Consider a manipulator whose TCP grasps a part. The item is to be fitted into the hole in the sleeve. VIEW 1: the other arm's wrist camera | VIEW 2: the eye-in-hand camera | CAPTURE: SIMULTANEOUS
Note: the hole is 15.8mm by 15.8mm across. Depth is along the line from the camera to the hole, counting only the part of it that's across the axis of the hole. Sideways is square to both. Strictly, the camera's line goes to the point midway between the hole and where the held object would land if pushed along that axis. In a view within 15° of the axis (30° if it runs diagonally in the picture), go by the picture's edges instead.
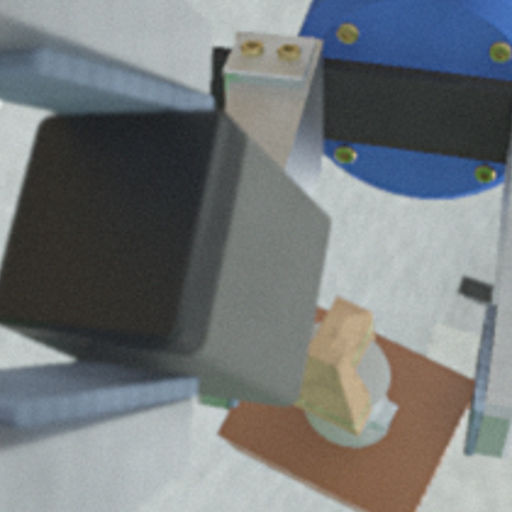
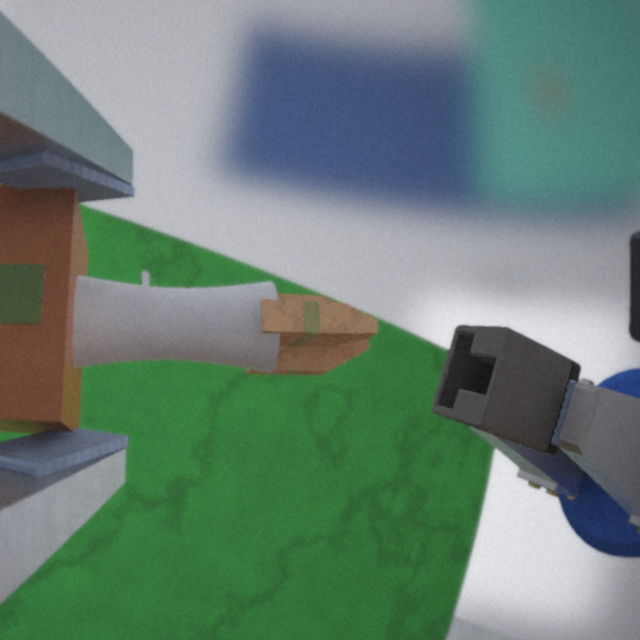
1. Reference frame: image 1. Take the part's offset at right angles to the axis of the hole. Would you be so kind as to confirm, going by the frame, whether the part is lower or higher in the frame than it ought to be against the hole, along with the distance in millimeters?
Higher, 3.2 mm

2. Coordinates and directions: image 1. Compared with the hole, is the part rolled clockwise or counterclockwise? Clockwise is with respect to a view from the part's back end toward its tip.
counterclockwise

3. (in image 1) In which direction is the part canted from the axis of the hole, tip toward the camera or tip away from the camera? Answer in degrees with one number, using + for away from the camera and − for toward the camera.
-14.6

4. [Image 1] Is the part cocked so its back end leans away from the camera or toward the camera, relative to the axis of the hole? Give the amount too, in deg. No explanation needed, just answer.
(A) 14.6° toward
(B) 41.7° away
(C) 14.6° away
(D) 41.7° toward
C

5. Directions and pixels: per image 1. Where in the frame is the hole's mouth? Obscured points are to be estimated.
(228, 301)

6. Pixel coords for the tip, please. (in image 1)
(326, 335)

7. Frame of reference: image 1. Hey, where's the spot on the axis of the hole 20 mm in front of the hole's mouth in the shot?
(302, 351)

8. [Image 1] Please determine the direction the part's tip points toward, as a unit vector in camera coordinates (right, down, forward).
[-0.26, -0.29, -0.92]

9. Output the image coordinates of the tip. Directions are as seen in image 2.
(370, 330)

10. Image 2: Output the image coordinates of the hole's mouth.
(467, 371)

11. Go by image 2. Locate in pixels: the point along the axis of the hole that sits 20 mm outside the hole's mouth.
(389, 340)

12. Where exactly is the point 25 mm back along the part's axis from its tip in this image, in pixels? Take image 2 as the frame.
(236, 325)

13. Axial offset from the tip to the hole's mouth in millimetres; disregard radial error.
26.2 mm

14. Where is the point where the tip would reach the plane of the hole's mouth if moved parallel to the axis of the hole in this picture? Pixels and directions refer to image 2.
(477, 373)

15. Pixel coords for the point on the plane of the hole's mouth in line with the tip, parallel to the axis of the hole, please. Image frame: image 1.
(234, 267)

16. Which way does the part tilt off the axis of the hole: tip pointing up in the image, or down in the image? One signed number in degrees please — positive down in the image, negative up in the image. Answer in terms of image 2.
-16.7

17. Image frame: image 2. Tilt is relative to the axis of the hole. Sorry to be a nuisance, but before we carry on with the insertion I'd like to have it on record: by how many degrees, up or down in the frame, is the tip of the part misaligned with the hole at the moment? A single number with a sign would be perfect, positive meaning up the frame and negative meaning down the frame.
+16.7°
